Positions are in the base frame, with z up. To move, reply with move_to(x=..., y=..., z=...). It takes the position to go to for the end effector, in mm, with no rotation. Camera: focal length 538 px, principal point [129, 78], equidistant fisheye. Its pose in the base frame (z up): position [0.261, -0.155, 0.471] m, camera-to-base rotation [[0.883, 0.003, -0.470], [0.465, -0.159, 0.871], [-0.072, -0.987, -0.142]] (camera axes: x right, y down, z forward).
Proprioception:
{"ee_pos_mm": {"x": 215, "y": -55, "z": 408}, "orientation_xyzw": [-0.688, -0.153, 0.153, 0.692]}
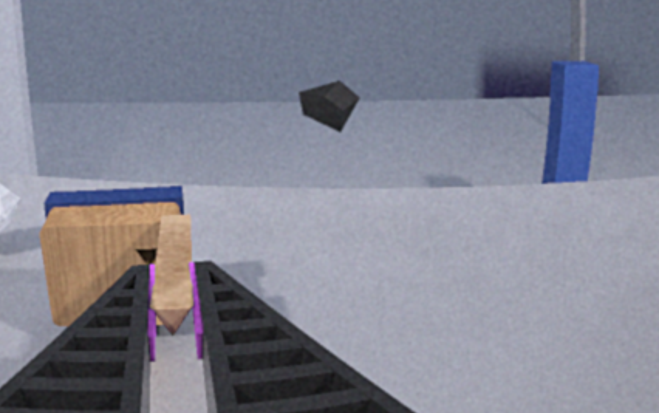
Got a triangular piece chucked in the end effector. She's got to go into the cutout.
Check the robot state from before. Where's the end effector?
{"x": 215, "y": -55, "z": 408}
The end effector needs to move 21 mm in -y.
move_to(x=215, y=-76, z=408)
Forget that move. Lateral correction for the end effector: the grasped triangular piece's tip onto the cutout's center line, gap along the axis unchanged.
move_to(x=207, y=-59, z=397)
